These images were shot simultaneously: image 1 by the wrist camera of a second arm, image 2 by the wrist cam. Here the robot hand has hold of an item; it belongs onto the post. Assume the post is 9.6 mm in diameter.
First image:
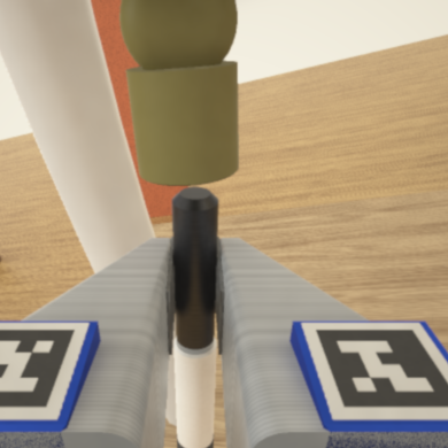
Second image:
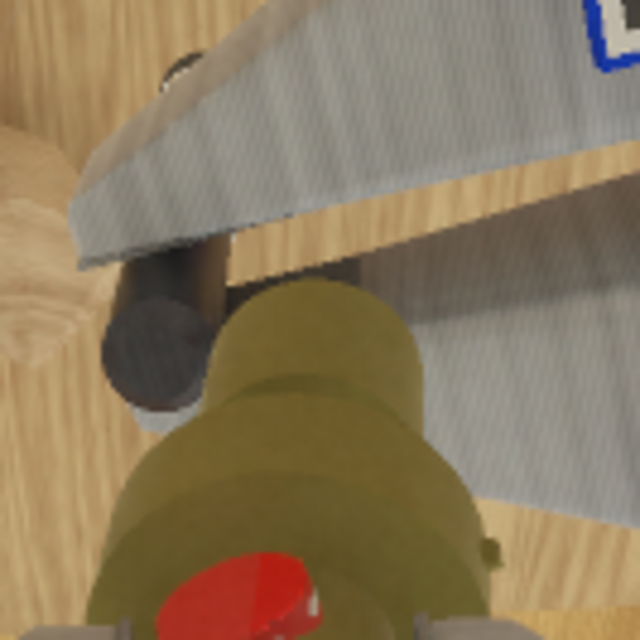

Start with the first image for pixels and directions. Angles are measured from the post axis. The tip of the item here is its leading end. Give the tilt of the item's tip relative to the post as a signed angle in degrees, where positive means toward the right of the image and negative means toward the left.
+3.5°
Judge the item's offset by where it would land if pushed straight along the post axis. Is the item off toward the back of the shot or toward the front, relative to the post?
Toward the front
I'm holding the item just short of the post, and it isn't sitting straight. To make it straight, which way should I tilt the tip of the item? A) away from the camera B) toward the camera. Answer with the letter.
A
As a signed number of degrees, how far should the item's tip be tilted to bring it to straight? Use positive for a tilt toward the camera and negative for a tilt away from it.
-4.1°
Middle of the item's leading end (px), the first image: x=189, y=170
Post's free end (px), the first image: x=195, y=192
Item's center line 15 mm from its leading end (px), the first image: x=181, y=69
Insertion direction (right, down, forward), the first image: [0.00, 0.83, 0.56]
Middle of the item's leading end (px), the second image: x=315, y=381
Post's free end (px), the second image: x=158, y=364
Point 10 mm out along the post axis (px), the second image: x=149, y=413
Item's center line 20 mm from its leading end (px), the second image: x=301, y=517
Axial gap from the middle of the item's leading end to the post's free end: 9.3 mm
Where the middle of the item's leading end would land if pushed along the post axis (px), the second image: x=315, y=336
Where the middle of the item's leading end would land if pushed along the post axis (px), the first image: x=189, y=221
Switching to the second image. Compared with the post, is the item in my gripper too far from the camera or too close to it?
It's too close to the camera.
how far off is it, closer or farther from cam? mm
closer, 3.5 mm
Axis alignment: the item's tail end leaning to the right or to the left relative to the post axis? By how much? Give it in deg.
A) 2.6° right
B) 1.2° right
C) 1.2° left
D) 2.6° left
D
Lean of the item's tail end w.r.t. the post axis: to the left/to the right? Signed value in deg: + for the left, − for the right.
2.6
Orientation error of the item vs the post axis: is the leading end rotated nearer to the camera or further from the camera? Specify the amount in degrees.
4.7° nearer
